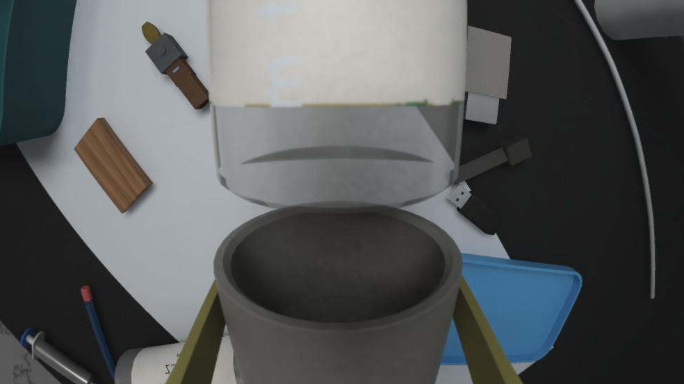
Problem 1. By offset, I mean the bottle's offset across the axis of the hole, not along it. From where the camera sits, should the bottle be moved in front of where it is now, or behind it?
behind
